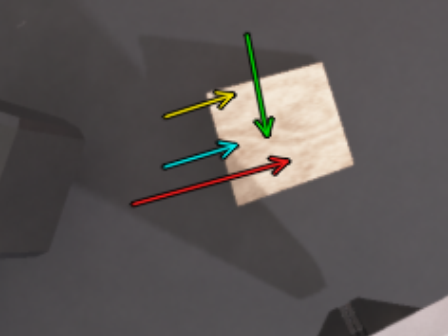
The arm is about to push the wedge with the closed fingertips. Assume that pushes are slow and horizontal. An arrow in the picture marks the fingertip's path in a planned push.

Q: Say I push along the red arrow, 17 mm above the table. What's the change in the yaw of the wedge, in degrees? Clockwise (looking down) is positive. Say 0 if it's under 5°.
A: -33
